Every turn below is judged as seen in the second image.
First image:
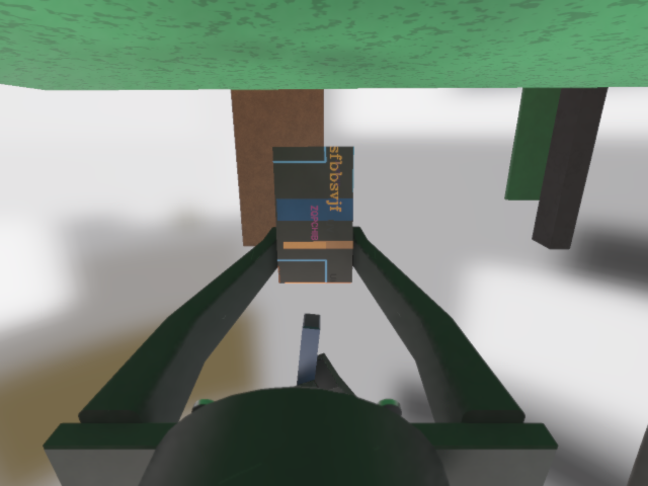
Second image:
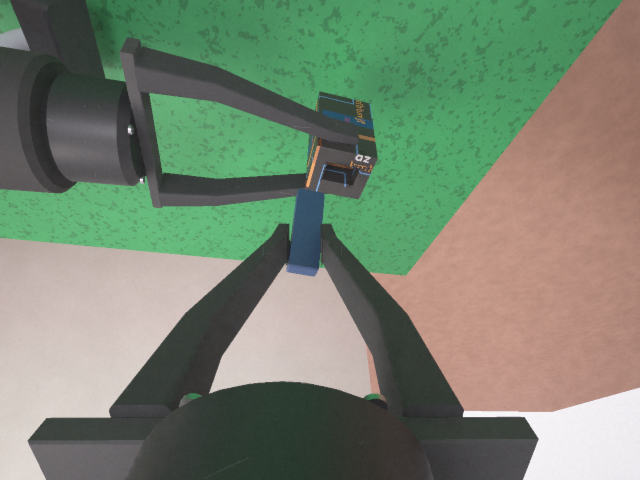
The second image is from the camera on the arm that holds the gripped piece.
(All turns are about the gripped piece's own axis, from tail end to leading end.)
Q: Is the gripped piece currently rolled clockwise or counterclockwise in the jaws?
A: Clockwise
